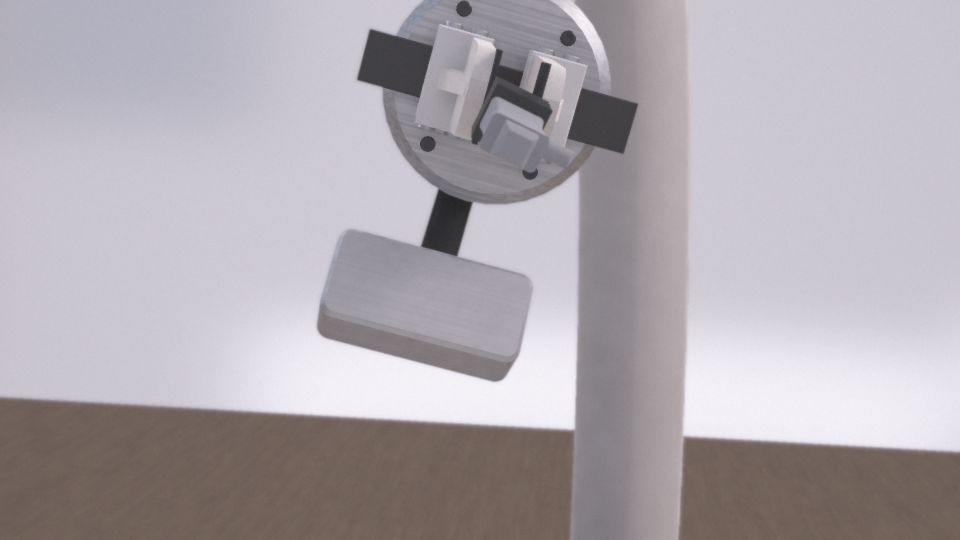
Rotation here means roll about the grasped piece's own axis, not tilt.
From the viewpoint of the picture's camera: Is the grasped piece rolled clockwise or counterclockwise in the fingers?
clockwise
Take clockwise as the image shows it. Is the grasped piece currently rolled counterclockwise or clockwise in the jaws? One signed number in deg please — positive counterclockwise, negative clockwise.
-11
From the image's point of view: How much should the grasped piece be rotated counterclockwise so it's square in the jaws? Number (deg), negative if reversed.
11
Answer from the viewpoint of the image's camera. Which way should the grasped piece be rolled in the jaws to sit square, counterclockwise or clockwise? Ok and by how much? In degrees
11° counterclockwise
